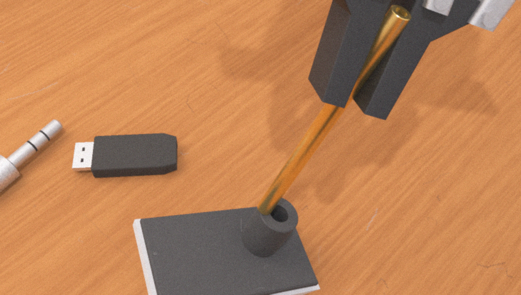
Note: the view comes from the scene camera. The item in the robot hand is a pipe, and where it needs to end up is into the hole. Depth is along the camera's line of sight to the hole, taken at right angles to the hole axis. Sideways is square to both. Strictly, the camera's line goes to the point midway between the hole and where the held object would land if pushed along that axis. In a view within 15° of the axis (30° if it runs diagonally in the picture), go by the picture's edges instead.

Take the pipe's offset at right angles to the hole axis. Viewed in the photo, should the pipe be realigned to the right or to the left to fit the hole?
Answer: Right
